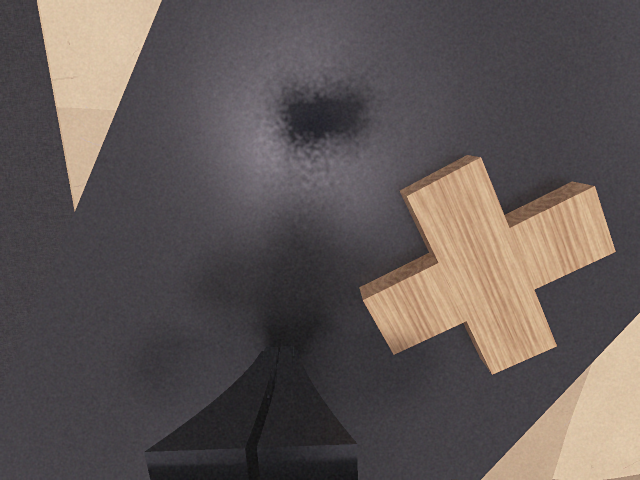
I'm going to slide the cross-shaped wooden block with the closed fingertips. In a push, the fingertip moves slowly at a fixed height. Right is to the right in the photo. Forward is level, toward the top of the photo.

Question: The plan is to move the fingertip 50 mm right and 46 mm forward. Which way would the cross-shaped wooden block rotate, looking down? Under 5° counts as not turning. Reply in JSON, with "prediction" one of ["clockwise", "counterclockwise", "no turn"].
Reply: {"prediction": "clockwise"}

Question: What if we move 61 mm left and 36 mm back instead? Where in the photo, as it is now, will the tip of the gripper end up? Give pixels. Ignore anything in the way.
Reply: (152, 434)
